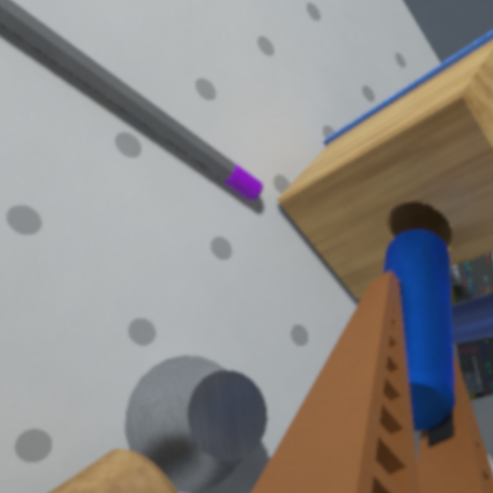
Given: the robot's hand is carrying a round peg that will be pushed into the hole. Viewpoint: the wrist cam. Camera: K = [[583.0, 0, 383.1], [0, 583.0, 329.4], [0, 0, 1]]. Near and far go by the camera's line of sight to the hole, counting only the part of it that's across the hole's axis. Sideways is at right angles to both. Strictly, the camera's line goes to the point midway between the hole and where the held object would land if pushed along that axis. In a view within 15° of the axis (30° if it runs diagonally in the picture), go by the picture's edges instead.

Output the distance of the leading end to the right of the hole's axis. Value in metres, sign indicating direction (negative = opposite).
0.003
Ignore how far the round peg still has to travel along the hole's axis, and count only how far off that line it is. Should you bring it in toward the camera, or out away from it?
In toward the camera
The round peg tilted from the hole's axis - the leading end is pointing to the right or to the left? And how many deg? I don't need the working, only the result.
14.8 degrees left
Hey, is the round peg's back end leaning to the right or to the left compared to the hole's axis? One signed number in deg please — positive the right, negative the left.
14.8
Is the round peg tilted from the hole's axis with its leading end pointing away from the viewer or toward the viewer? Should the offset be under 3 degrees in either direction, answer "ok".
Away
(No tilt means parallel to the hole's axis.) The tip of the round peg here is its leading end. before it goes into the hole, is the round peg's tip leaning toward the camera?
no
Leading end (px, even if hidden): (417, 254)
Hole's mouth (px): (419, 232)
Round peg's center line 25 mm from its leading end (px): (415, 297)
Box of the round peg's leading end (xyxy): [391, 231, 443, 275]
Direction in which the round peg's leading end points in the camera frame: [0.06, -0.64, 0.76]
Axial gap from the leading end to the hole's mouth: 0.007 m
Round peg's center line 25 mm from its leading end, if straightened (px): (390, 300)
